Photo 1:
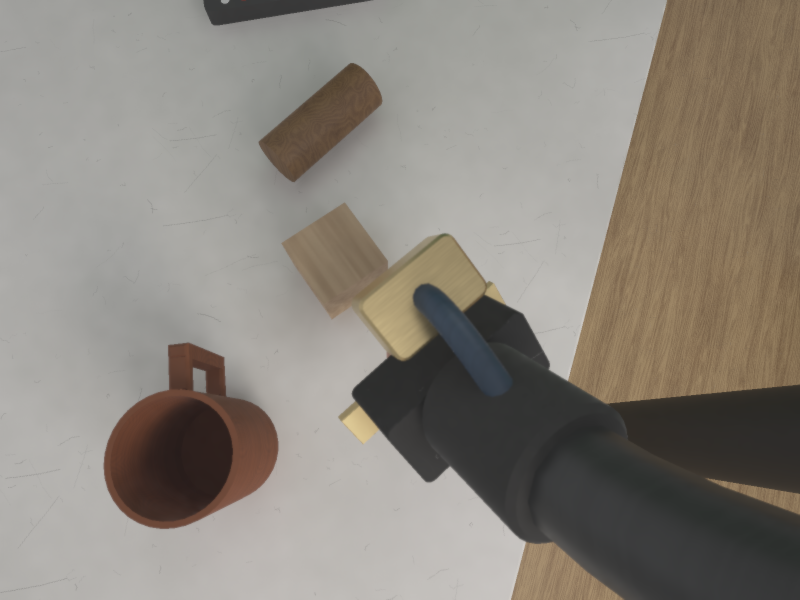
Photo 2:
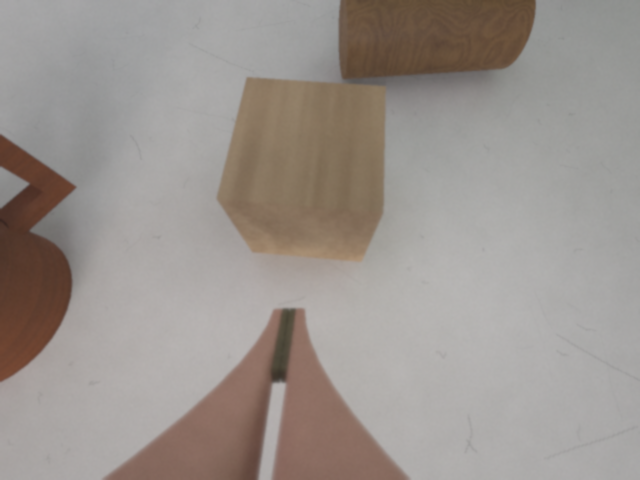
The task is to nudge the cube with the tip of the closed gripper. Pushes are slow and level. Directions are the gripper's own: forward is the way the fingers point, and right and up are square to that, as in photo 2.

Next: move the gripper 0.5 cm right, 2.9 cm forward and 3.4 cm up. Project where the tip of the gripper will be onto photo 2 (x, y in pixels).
(305, 195)

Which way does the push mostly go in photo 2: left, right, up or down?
up

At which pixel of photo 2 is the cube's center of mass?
(310, 179)

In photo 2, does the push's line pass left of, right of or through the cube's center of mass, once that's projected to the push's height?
Through it

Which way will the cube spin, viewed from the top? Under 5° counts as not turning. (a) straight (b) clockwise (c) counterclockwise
a

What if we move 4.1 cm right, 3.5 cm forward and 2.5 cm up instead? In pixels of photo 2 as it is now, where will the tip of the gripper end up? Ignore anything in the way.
(391, 211)

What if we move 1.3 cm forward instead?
(292, 293)
